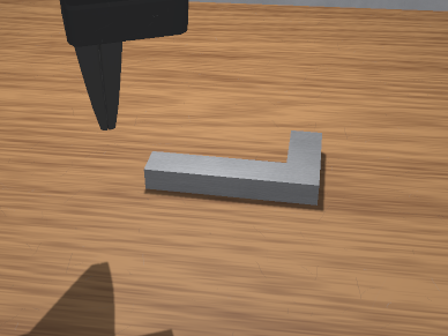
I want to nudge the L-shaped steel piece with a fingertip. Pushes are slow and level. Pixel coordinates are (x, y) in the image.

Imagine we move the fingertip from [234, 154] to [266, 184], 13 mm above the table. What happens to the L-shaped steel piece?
It slides, and turns counterclockwise by about 25° (seen from above).
